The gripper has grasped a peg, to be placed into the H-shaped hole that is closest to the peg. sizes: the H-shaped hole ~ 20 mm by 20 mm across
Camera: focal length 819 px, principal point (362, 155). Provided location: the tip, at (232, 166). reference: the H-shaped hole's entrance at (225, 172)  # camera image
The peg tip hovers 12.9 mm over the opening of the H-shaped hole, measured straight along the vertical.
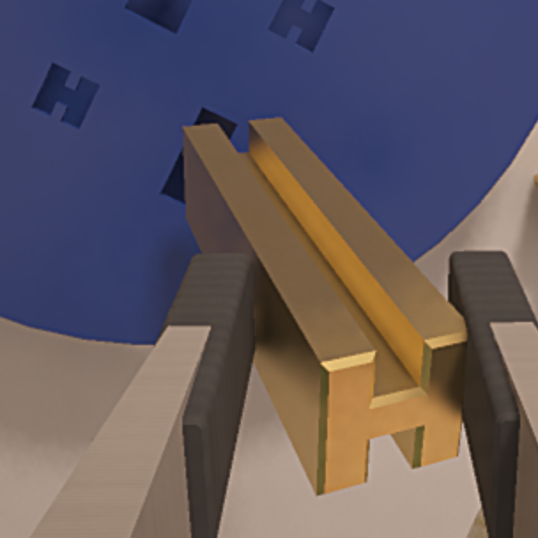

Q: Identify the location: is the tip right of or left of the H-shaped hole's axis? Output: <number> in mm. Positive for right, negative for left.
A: 2.3
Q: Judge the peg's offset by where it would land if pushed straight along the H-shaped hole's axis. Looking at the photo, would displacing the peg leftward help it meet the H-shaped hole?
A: Yes
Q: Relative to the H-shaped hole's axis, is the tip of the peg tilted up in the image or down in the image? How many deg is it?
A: up, 14°
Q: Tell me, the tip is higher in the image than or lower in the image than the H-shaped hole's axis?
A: higher
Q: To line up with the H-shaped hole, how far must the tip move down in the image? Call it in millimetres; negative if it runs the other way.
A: 3.4
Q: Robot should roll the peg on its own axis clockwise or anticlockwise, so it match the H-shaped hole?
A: clockwise
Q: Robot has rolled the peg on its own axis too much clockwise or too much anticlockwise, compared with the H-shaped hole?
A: anticlockwise
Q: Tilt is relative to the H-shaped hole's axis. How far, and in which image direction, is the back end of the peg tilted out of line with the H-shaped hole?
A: 18° to the right
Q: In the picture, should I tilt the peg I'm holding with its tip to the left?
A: No
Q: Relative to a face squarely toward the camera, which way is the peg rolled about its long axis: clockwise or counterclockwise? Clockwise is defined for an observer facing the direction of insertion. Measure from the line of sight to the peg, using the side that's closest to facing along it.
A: clockwise
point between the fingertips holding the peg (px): (350, 302)
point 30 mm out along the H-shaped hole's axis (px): (213, 204)
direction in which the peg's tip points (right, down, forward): [-0.39, -0.38, 0.84]
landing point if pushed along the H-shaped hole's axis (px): (236, 155)
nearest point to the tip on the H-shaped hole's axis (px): (220, 184)
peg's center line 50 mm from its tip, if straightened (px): (207, 234)
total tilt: 23°
